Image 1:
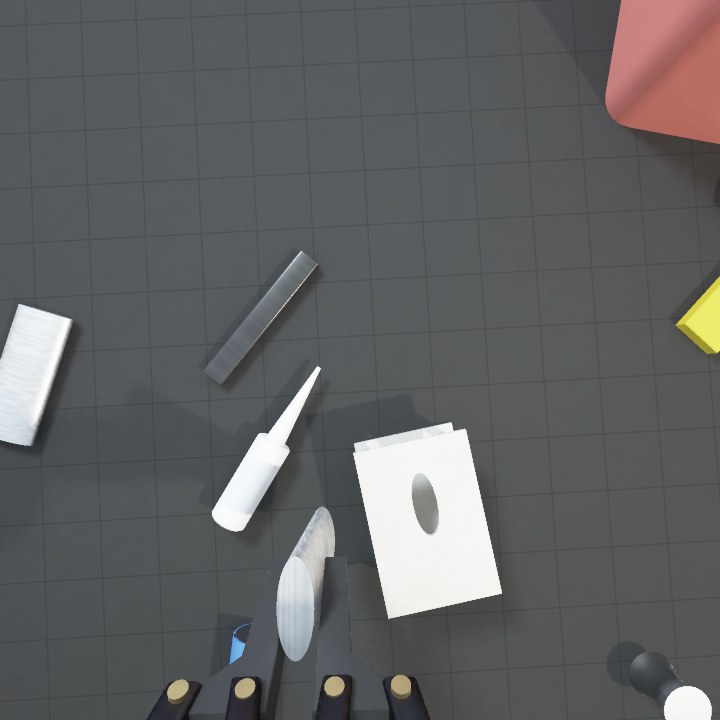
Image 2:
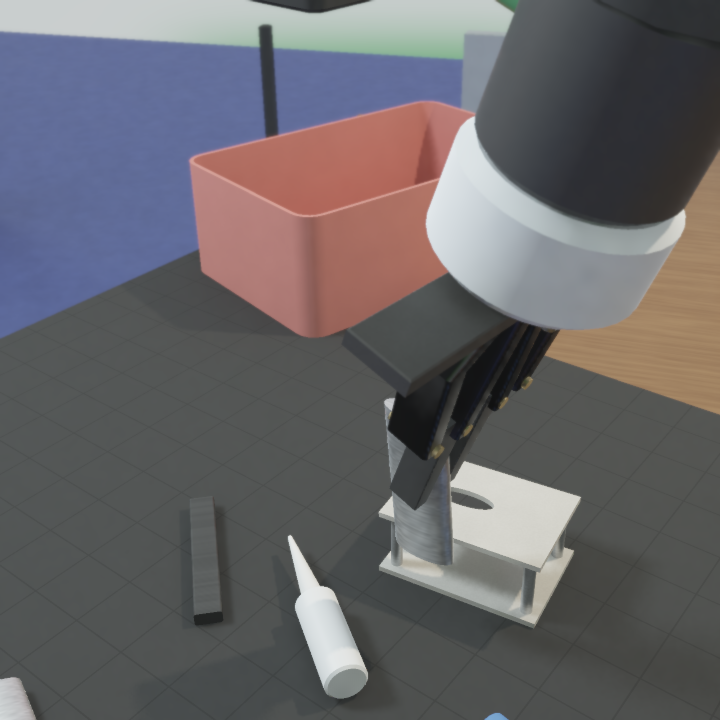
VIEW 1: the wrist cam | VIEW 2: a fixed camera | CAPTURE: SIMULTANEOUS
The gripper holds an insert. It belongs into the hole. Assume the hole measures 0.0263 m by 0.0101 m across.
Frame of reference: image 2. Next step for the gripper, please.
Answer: Tilt the insert's rear end 4 degrees to the right, pivoting on its leading end. Turn it 11 degrees anticlockwise, as seen from its rear end. Shift the insert 14 mm to the right and 41 mm further from the camera. Then push it straight in.
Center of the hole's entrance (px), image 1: [425, 504]
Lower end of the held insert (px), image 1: [322, 540]
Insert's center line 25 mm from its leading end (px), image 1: [313, 561]
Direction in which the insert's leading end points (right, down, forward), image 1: [0.03, 0.09, 1.00]
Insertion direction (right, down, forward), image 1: [-0.01, 0.03, 1.00]
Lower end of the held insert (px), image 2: [424, 549]
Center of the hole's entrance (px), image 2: [463, 497]
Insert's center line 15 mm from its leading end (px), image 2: [422, 517]
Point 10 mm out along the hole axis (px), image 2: [464, 478]
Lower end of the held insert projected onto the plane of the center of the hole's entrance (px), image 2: [424, 564]
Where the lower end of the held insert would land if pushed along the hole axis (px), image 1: [323, 534]

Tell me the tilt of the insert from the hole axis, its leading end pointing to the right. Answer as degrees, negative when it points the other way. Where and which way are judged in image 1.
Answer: +2

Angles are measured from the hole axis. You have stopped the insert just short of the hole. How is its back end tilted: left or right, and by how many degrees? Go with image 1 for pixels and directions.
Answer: Left, 2°
